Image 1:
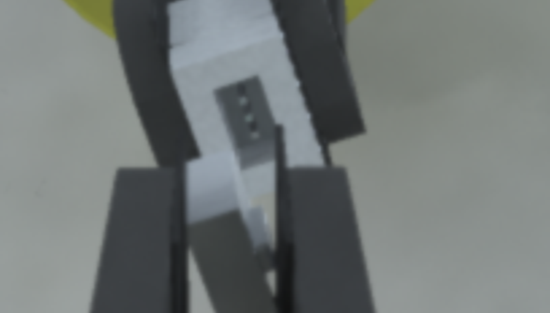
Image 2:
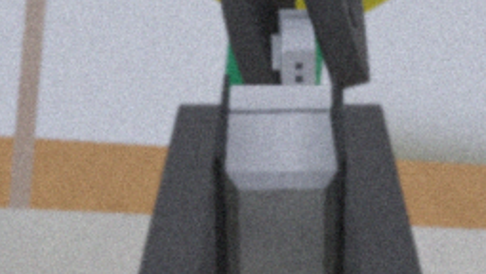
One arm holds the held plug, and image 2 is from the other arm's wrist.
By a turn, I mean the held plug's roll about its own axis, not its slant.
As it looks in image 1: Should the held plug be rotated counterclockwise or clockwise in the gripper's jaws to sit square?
clockwise

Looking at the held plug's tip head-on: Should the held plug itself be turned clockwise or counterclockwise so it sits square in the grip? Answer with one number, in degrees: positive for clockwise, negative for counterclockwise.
-18

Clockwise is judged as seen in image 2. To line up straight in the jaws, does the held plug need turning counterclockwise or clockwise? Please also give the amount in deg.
18° counterclockwise

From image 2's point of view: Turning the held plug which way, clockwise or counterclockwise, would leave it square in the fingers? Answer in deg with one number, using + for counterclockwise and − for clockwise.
18
